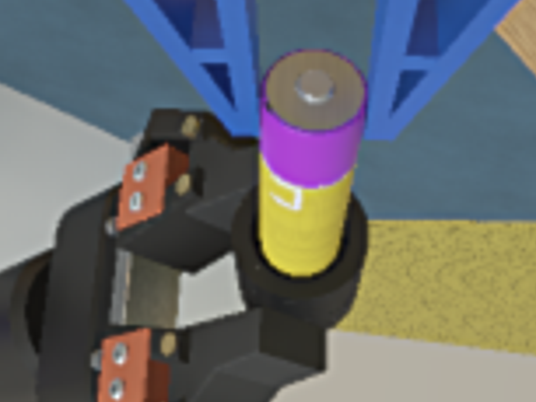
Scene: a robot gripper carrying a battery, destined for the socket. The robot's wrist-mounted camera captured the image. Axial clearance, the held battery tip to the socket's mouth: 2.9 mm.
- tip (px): [300, 240]
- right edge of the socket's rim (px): [345, 234]
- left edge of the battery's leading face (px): [261, 238]
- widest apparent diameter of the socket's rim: 90 px
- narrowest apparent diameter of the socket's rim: 82 px
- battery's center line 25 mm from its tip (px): [306, 176]
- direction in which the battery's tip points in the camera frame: [0.01, 0.26, 0.97]
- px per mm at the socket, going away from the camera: 4.8
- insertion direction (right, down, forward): [0.03, 0.24, 0.97]
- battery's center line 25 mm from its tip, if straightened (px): [302, 180]
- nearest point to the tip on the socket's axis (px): [300, 226]
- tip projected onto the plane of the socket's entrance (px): [300, 245]

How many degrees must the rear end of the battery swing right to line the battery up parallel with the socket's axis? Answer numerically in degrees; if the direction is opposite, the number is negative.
-1

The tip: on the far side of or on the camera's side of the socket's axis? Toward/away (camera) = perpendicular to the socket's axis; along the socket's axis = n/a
camera's side

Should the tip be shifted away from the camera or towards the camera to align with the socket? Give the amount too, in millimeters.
2.7 mm away

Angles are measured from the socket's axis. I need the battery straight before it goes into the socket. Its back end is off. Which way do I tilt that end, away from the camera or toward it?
Toward the camera.
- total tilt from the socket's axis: 2 degrees
